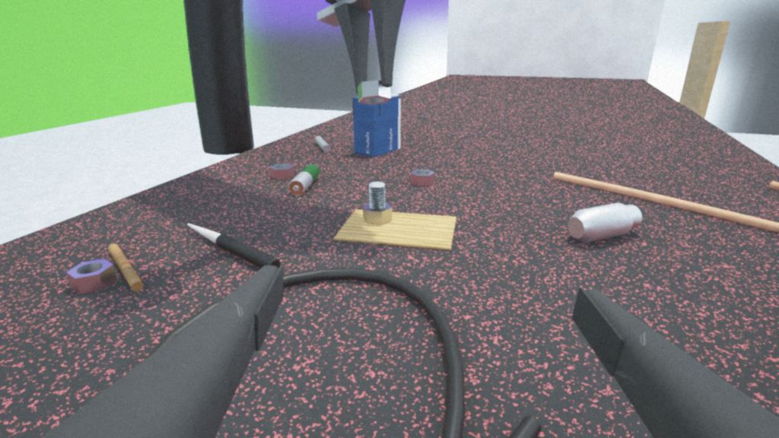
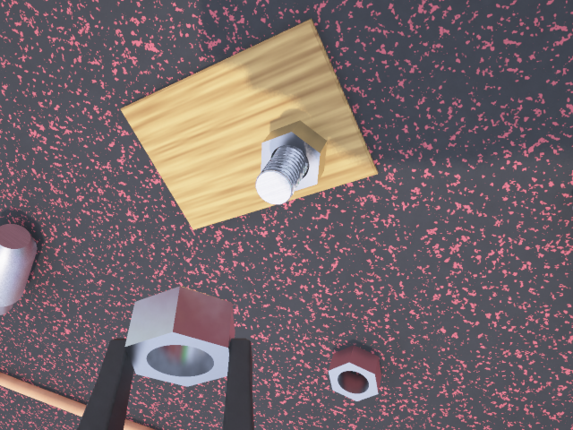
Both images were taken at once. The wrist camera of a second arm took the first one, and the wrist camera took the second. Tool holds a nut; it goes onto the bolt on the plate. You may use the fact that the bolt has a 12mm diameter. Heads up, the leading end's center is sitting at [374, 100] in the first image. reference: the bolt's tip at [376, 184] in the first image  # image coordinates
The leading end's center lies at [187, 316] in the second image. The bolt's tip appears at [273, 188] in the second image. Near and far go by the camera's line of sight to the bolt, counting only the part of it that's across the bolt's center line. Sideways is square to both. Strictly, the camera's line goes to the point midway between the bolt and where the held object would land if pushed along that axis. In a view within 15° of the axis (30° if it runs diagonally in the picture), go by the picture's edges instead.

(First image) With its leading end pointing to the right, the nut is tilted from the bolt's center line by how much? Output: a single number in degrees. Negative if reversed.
1.8

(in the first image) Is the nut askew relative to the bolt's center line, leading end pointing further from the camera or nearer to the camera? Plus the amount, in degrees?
22.6 degrees nearer

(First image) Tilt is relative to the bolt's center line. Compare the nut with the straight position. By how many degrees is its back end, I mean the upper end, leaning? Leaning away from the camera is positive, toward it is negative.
+22.6°

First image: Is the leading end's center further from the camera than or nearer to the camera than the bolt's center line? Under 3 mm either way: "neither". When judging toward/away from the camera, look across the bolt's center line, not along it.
neither

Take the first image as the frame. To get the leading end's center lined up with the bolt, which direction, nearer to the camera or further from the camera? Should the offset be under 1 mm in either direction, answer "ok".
ok
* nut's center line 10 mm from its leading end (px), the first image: [373, 85]
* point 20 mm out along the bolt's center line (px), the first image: [376, 156]
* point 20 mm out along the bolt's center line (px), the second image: [250, 223]
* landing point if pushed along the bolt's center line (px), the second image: [273, 185]
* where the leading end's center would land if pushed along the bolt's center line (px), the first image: [376, 184]

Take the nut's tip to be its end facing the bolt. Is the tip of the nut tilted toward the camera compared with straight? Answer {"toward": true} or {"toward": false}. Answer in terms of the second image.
{"toward": true}
